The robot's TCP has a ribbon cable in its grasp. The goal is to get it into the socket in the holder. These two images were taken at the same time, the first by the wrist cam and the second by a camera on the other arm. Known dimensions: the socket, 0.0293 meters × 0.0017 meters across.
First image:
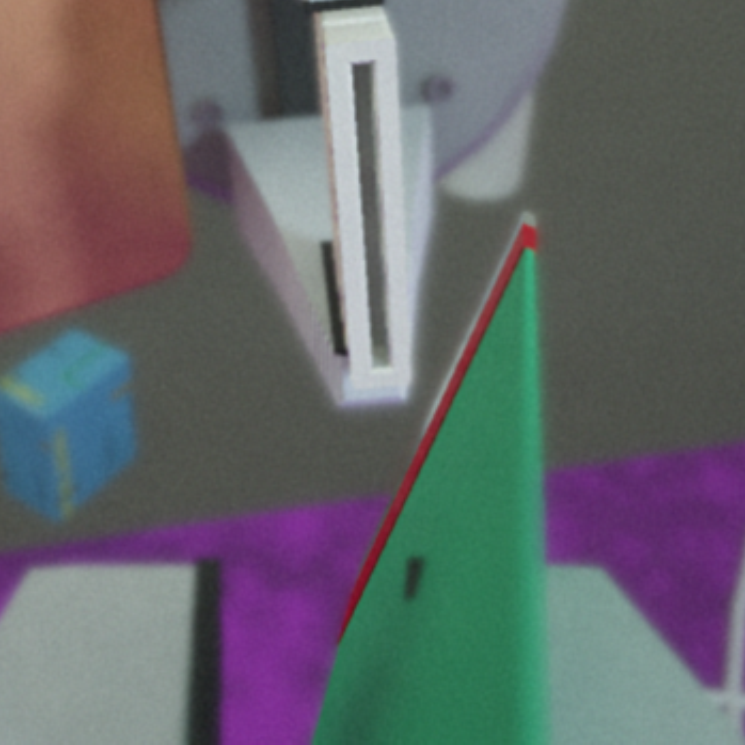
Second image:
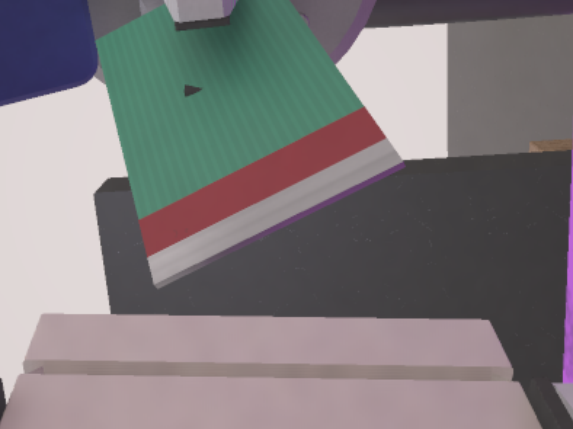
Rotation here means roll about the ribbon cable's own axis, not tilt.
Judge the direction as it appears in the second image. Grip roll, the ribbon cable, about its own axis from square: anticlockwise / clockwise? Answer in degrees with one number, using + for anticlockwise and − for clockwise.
20
